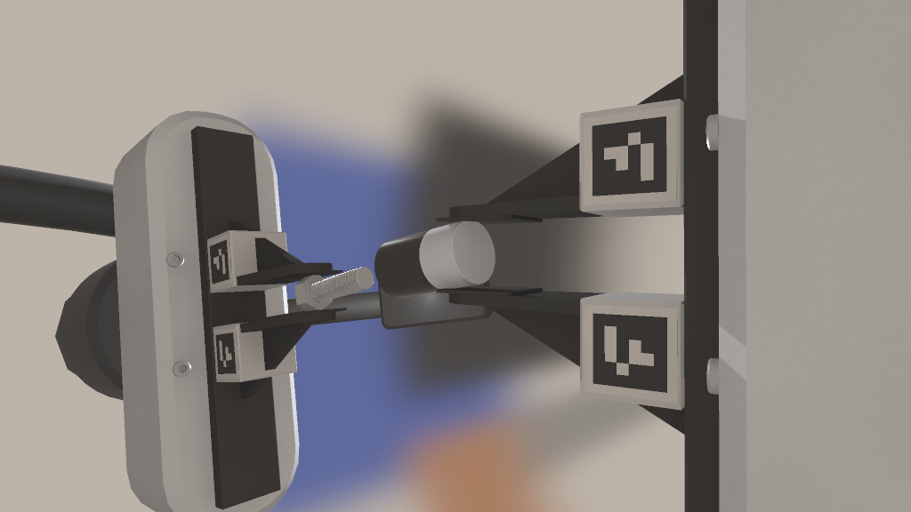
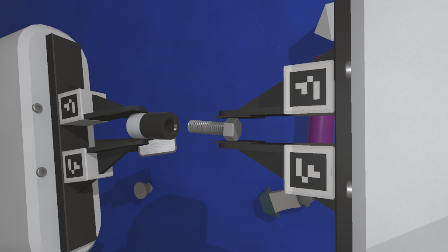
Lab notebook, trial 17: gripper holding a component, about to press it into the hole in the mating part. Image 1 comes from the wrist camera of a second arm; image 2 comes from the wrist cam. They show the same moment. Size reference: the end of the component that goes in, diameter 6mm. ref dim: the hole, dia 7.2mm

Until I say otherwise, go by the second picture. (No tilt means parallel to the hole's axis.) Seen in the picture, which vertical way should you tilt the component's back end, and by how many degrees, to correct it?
Up, 3.6°

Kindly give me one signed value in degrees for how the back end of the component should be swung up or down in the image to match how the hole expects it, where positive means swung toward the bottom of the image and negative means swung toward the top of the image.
-3.6°

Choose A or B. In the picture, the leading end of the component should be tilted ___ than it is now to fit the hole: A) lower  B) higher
A

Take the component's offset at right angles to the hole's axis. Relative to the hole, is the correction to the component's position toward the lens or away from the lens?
Away from the lens

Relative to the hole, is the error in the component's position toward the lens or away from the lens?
Toward the lens

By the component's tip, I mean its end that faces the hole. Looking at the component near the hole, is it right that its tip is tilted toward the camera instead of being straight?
Yes

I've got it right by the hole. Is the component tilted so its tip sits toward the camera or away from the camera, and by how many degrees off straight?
Tip toward the camera, 3.8°
